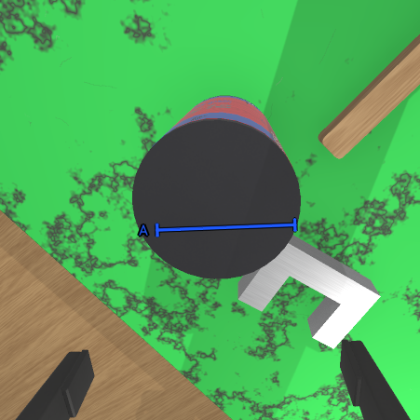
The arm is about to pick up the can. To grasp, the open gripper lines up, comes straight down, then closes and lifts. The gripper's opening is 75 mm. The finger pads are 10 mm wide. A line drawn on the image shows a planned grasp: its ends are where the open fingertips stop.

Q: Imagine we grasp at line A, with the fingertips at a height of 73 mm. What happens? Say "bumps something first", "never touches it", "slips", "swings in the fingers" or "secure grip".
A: slips
